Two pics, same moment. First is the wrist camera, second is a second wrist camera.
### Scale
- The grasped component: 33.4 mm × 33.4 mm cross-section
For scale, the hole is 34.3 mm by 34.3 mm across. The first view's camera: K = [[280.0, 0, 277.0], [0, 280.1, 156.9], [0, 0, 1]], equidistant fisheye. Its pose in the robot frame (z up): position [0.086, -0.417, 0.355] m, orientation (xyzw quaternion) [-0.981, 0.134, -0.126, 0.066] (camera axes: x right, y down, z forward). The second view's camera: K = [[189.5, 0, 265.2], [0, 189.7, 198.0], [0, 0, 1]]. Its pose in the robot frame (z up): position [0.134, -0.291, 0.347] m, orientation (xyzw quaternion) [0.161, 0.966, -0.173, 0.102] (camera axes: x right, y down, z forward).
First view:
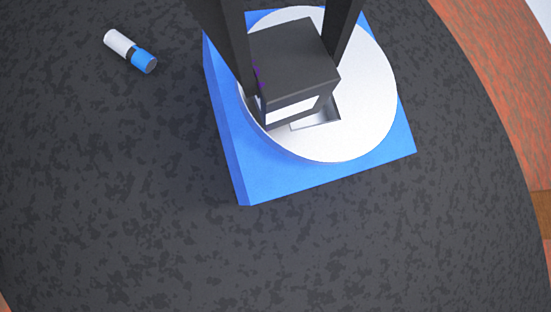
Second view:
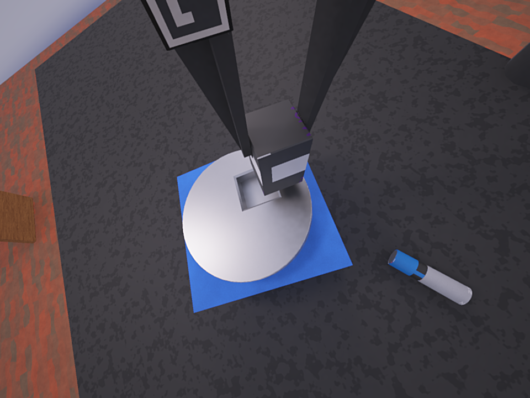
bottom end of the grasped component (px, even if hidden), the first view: (282, 97)
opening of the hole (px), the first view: (308, 99)
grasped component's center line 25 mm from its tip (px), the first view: (284, 81)
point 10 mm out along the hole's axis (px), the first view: (313, 93)
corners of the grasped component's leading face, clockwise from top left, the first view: (247, 82), (296, 66), (316, 112), (266, 130)
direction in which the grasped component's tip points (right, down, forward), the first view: [-0.04, 0.11, 0.99]
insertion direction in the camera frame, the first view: [-0.23, 0.16, 0.96]
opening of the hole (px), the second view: (256, 186)
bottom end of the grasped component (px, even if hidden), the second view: (275, 172)
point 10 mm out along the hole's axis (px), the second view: (252, 182)
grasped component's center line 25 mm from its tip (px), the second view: (275, 155)
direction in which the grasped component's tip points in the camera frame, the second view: [0.06, 0.37, 0.93]
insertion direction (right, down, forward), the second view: [0.25, 0.30, 0.92]
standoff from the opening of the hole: 12.1 mm
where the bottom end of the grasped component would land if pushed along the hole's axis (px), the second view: (278, 178)
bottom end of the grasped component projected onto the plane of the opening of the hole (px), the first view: (277, 104)
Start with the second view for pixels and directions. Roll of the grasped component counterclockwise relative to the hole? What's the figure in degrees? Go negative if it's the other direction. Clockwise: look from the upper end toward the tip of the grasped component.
5
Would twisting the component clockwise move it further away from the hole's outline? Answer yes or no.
No
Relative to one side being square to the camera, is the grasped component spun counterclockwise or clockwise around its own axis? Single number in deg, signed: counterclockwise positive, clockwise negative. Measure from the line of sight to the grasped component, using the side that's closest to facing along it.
21
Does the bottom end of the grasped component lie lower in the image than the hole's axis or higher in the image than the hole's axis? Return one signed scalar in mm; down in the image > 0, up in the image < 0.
-5.5
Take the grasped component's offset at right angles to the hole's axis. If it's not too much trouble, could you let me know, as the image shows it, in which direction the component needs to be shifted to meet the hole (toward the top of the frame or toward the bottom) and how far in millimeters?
Toward the bottom of the frame, 5.5 mm
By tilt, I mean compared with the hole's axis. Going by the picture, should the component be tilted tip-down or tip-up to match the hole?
tip-up
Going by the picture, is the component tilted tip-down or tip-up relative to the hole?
tip-down
